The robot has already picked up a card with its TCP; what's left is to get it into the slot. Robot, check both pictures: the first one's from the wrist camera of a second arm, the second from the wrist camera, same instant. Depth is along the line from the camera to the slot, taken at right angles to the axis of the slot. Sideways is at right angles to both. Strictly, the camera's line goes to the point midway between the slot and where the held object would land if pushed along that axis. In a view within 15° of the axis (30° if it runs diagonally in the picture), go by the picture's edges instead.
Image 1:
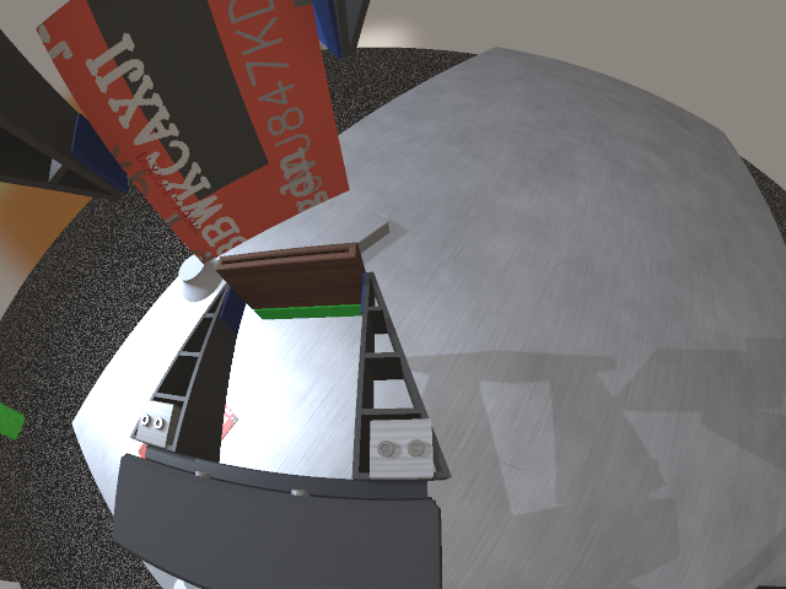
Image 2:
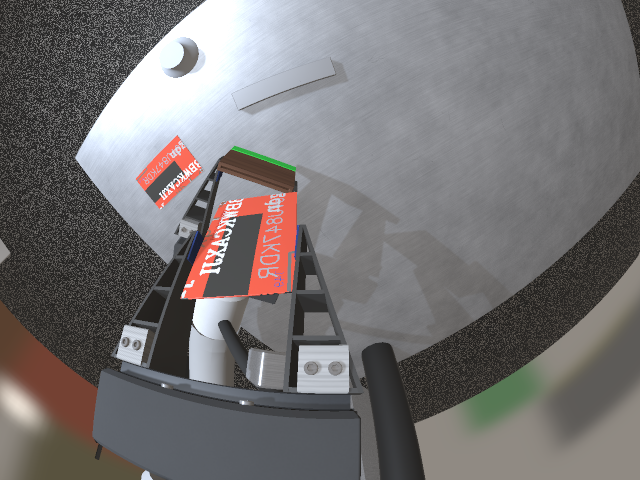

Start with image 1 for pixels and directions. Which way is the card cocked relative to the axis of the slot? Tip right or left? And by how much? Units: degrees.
0°
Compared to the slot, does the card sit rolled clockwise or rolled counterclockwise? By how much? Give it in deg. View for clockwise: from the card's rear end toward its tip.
Counterclockwise, 29°
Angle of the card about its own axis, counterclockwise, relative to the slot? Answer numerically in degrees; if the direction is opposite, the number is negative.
29
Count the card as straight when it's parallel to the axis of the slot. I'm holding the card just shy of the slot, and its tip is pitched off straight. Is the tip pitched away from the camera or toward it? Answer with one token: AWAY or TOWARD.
AWAY
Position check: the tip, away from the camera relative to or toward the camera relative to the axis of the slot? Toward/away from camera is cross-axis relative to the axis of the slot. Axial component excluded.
Toward
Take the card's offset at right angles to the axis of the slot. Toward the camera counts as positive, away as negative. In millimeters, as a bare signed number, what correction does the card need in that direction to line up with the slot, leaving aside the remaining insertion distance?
-7
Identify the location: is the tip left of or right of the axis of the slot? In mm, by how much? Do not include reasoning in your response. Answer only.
Right, 4 mm
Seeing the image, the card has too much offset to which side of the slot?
The right
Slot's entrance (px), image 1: (280, 255)
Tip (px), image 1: (274, 225)
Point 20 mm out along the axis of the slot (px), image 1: (259, 221)
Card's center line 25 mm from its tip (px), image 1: (244, 167)
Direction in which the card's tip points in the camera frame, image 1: [0.05, 0.46, 0.89]
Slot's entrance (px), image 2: (254, 178)
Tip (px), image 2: (257, 197)
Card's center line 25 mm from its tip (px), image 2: (252, 217)
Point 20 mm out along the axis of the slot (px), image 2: (249, 189)
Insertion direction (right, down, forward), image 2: [-0.05, -0.58, 0.81]
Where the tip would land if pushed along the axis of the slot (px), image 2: (262, 185)
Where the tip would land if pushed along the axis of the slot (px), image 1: (295, 261)
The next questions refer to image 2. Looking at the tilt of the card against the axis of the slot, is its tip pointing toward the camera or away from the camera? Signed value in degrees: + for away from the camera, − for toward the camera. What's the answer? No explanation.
-2
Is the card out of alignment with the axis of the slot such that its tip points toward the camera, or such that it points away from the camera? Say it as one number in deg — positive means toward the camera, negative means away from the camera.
2
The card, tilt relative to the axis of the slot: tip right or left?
Left
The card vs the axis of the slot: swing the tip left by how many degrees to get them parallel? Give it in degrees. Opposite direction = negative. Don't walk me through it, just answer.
-2
